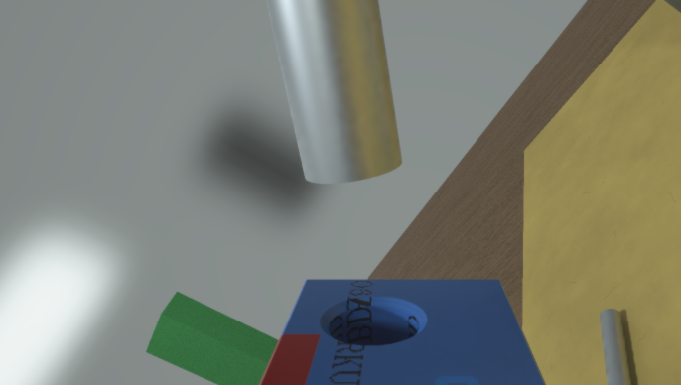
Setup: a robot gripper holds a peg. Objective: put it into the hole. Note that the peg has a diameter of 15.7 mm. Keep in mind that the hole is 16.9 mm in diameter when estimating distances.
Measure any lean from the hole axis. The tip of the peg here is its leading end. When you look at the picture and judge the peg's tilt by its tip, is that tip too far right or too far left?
The tip is too far right.
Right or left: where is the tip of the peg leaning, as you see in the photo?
right
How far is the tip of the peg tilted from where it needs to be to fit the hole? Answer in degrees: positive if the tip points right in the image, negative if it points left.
+9°
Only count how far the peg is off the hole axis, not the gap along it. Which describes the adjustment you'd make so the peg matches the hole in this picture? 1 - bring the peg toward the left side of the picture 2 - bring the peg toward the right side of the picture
2
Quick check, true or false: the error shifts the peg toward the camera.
True
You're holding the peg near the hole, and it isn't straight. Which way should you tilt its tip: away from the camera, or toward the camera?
toward
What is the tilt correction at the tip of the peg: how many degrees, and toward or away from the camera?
3° toward the camera
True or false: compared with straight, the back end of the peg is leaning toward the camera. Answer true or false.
true
